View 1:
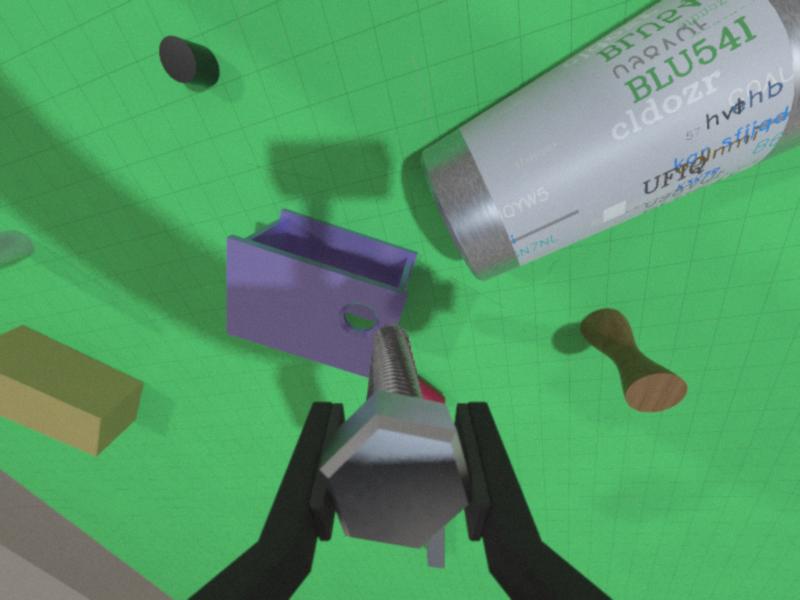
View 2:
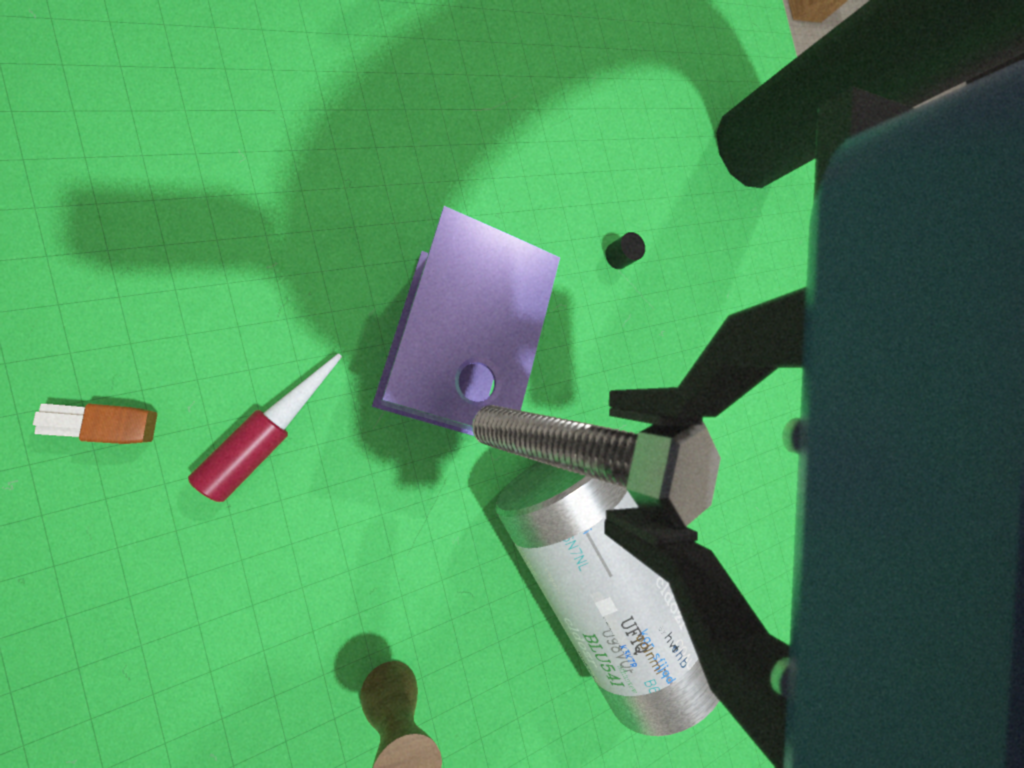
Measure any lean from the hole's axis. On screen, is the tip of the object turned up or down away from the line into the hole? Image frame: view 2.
up
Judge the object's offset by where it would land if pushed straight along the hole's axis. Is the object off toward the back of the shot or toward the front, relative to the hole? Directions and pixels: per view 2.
Toward the front
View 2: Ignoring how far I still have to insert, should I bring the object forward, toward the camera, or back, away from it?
I should bring it back.
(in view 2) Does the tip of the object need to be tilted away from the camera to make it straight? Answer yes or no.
yes
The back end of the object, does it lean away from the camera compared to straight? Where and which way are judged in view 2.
Yes
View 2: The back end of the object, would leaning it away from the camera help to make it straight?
No
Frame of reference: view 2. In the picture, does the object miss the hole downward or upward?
It misses downward in the picture.
